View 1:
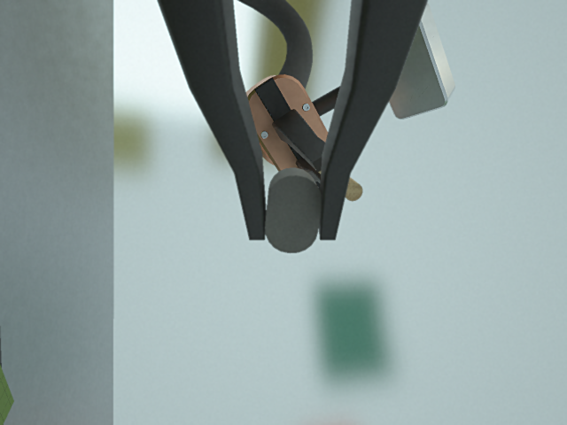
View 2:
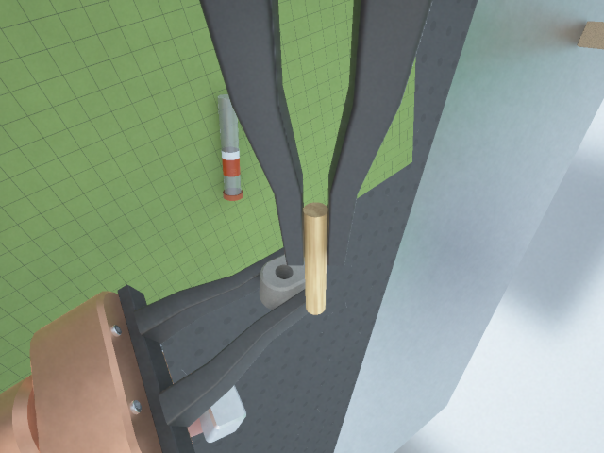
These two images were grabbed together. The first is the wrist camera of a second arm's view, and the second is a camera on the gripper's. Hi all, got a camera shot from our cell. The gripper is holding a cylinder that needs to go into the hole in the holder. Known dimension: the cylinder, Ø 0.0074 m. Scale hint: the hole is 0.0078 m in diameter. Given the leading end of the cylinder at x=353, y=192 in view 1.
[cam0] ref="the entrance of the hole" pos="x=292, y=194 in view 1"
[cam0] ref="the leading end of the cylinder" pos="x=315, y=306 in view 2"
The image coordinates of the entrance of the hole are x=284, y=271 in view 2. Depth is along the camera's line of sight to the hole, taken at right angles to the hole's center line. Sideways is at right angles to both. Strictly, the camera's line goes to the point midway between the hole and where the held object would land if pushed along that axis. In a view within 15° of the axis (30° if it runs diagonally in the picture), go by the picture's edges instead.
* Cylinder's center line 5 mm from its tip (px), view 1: x=349, y=188
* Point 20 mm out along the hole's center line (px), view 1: x=290, y=183
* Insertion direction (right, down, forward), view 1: [0.05, 0.30, -0.95]
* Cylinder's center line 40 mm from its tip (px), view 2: x=315, y=225
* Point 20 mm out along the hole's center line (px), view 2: x=288, y=239
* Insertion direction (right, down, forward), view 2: [-0.14, 0.70, 0.70]
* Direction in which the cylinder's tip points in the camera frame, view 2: [0.01, 0.76, 0.65]
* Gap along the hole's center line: 5.7 mm
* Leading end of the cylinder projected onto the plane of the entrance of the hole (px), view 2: x=313, y=314
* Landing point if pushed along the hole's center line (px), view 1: x=357, y=195
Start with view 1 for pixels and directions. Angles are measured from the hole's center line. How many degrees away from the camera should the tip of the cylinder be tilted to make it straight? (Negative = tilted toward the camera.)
-8°
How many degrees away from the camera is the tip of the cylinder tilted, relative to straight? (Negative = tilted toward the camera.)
8°
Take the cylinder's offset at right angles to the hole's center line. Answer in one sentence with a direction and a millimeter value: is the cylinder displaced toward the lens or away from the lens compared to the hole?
It is displaced 12.6 mm away from the lens.
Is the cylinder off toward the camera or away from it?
away
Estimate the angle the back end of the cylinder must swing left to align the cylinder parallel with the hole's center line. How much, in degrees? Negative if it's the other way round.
-5
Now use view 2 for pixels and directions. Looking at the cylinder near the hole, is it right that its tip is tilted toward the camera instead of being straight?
Yes
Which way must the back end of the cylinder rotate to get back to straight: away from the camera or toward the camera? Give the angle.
Toward the camera, 4°
